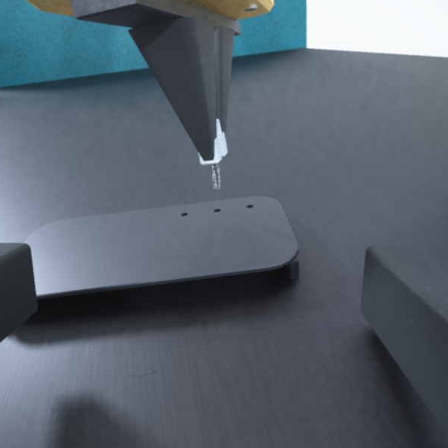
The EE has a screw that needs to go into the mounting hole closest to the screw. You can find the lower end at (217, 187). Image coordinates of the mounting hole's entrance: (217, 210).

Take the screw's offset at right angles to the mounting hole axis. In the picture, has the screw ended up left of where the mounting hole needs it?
No
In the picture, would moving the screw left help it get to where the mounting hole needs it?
Yes
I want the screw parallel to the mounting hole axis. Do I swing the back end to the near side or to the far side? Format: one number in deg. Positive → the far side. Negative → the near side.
8
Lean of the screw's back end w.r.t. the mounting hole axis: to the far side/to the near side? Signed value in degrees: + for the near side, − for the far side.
8
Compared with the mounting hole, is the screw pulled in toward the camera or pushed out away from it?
Pulled in
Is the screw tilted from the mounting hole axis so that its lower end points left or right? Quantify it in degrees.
Left, 3°
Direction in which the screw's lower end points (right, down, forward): [0.02, 0.82, 0.57]
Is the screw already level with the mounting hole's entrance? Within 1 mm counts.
No
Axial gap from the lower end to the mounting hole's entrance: 13.0 mm
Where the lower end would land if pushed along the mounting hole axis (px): (220, 213)
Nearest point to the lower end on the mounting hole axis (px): (213, 184)
